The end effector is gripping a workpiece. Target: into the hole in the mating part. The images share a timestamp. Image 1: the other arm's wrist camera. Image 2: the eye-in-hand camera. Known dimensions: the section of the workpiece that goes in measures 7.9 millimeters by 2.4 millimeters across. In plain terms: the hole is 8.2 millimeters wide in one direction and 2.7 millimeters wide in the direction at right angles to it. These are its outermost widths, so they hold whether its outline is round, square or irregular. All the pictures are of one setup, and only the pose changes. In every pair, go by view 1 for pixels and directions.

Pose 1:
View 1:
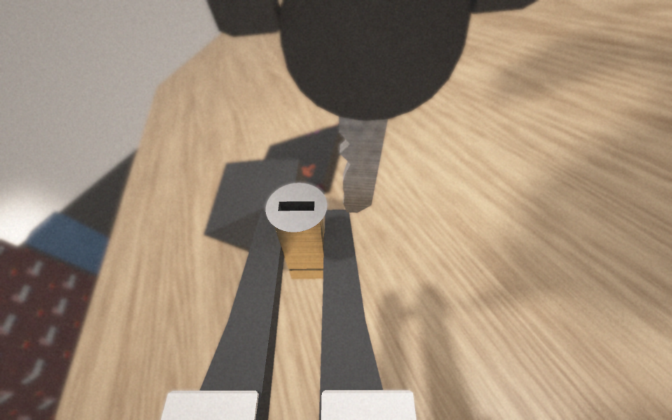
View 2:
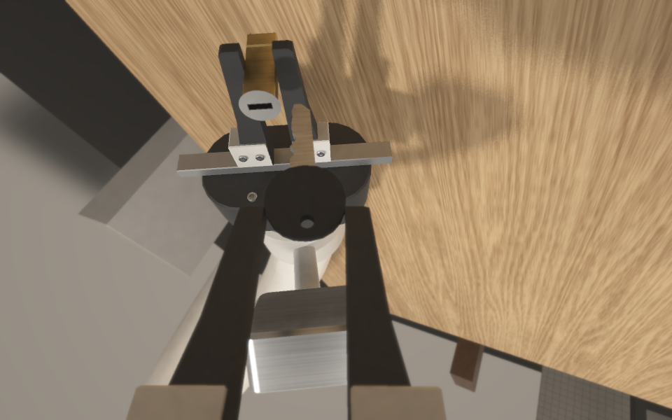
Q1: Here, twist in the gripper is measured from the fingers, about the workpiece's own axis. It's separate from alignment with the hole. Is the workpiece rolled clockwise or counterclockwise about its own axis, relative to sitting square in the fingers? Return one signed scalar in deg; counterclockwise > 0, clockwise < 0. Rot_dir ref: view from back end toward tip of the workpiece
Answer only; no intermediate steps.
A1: -3.0
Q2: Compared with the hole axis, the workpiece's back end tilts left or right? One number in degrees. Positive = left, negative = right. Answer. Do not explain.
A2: -2.6
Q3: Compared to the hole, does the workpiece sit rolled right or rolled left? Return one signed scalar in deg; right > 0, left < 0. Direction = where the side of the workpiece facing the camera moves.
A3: -3.0
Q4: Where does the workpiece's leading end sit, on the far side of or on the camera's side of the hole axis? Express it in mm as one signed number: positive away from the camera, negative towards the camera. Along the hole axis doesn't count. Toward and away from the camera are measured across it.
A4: -2
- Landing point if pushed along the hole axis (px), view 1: (352, 208)
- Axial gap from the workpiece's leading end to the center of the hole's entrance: 0 mm

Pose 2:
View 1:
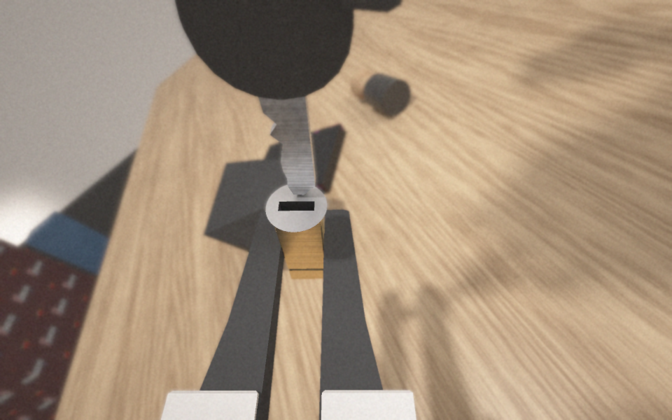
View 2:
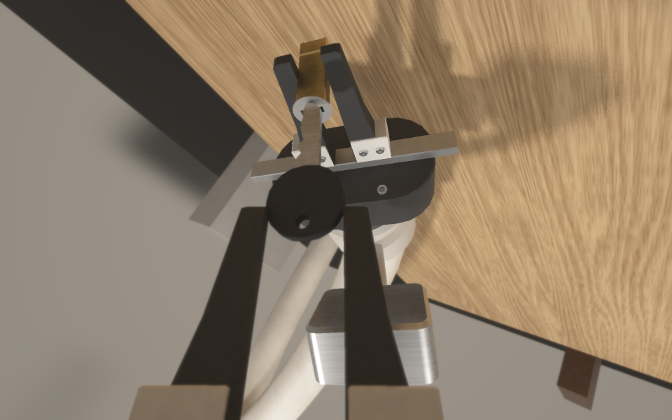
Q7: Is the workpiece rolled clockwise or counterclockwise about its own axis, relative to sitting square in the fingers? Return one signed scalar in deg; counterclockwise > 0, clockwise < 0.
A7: 12.7
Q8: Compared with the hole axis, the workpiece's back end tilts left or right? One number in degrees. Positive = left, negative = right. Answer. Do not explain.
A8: 0.0
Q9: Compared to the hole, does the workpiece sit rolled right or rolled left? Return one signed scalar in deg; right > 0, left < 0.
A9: -1.3
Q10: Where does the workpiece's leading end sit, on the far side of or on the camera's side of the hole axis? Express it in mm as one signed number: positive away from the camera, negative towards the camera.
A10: 3
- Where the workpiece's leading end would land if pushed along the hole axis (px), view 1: (299, 193)
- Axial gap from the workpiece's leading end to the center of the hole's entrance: 1 mm

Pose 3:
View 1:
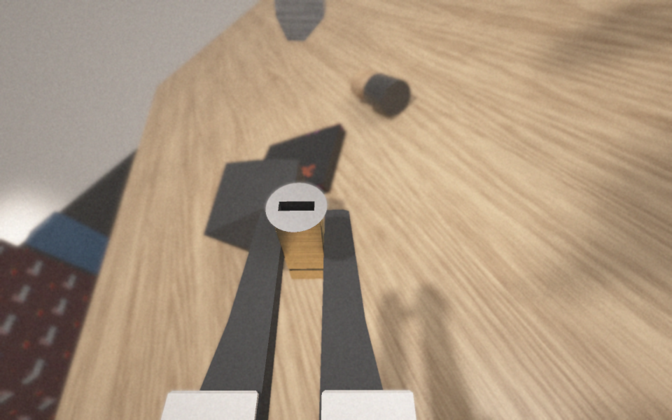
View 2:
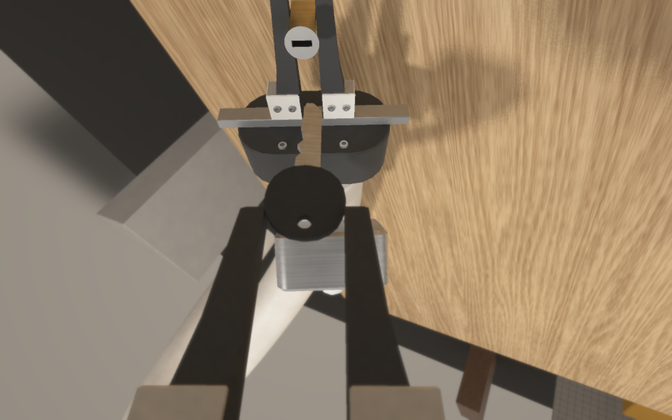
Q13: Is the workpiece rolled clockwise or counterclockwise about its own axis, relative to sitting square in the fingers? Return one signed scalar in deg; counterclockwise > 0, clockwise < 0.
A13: -5.9
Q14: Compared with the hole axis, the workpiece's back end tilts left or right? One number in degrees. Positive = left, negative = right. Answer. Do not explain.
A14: 1.6
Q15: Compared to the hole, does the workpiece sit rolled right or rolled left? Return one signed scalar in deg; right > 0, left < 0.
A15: -6.1
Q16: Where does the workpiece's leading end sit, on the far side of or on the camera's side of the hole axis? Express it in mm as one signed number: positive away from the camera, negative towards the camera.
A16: 0
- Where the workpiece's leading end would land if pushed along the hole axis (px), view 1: (316, 202)
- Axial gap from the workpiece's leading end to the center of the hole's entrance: 36 mm

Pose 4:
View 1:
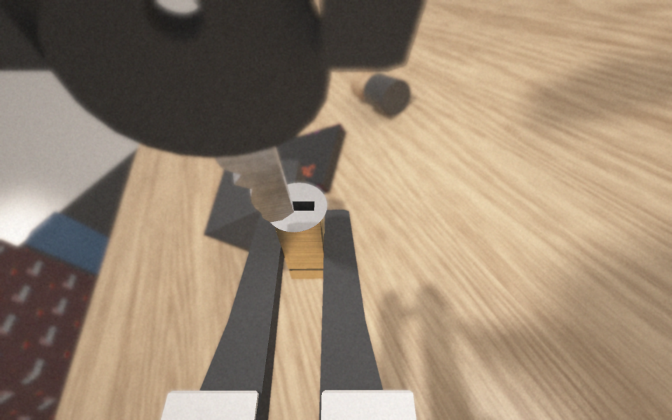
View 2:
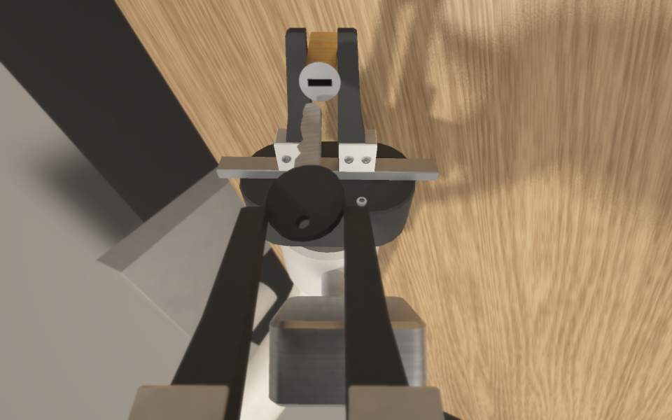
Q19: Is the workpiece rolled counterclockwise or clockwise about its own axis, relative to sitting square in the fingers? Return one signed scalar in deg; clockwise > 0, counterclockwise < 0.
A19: -11.1
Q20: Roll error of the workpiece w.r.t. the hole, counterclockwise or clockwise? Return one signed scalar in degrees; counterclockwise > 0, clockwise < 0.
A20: 11.1
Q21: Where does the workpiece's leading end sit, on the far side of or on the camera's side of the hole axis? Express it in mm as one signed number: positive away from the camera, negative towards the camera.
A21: -5
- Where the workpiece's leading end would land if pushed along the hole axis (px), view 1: (279, 228)
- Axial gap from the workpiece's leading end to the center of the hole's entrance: 5 mm

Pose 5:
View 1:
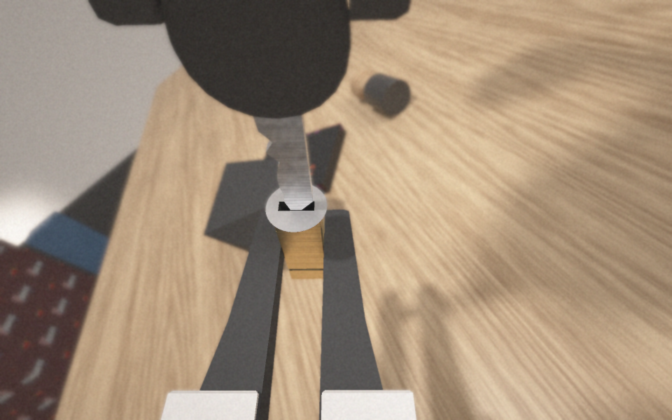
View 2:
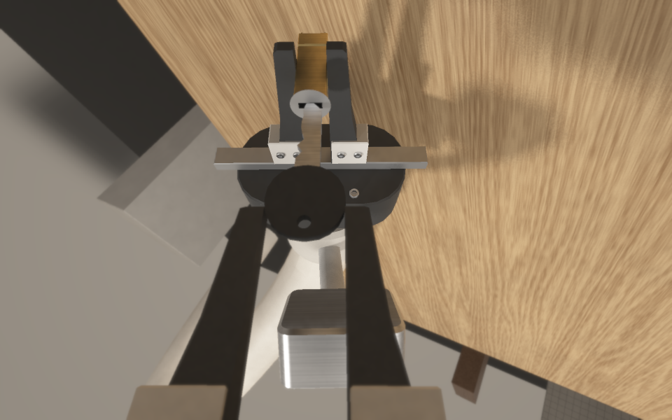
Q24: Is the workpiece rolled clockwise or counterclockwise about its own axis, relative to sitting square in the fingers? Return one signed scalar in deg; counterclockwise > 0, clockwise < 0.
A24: 0.0
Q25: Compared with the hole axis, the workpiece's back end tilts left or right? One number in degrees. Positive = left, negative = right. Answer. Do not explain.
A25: 0.0
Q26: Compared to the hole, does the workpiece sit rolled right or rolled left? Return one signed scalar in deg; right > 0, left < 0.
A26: 0.0
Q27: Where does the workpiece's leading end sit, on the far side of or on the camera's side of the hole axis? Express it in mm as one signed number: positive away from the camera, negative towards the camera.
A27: 0
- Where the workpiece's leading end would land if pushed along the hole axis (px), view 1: (296, 206)
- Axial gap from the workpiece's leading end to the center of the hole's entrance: 0 mm

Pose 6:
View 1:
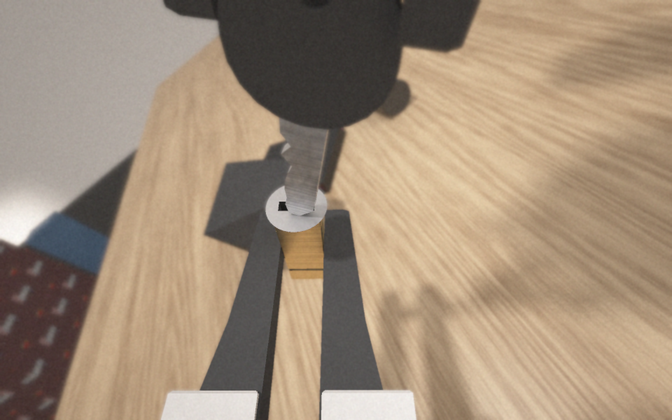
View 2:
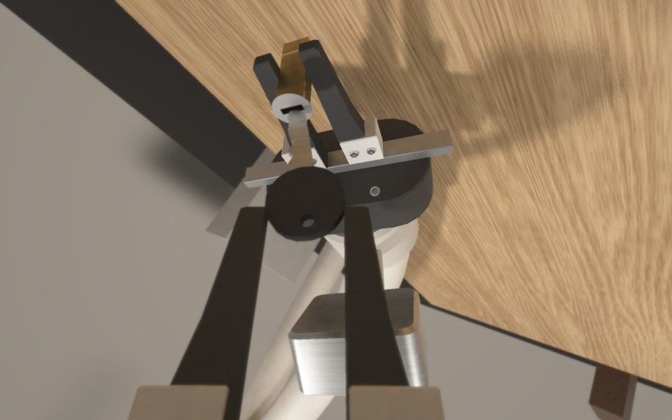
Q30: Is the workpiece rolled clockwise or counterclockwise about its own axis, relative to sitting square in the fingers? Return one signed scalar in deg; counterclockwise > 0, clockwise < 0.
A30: 6.3
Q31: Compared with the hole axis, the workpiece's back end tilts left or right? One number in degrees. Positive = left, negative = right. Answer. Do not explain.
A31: -9.7
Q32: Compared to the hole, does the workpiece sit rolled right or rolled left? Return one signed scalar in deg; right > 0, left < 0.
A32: -11.0
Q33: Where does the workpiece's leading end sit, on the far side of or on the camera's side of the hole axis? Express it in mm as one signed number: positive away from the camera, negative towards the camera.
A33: -1
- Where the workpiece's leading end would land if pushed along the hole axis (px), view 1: (296, 211)
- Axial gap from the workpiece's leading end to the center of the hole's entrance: 0 mm
